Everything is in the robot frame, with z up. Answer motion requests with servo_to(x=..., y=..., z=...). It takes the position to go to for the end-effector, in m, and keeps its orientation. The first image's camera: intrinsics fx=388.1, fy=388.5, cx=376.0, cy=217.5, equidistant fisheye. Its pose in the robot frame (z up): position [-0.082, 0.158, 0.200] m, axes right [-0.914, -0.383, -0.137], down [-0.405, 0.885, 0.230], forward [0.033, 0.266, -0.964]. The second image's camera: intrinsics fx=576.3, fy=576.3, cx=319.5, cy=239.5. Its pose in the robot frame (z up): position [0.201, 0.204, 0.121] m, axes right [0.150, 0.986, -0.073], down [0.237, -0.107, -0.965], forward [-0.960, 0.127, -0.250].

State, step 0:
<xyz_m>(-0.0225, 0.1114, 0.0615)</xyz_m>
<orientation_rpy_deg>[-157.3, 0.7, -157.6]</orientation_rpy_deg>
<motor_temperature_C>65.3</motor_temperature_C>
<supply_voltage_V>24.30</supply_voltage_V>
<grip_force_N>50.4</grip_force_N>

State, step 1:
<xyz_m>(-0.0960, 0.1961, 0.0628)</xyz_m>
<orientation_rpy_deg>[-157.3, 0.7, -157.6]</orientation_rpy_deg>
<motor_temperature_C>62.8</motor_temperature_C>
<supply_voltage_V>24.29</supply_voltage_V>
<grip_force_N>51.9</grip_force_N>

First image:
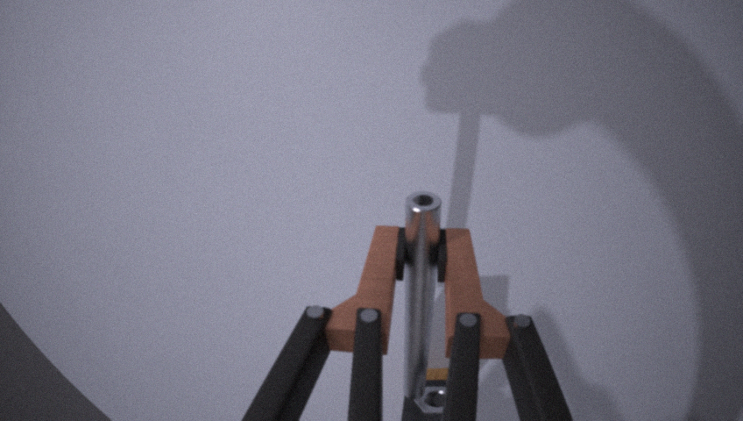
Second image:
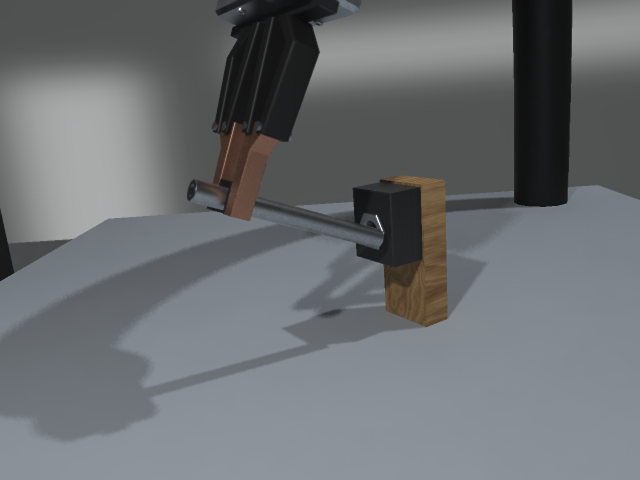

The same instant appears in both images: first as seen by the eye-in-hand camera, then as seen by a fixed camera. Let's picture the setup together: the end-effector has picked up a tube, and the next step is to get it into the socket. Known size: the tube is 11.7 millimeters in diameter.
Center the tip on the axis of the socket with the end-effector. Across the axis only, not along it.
servo_to(x=-0.1073, y=0.1906, z=0.0644)
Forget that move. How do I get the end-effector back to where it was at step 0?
servo_to(x=-0.0225, y=0.1114, z=0.0615)
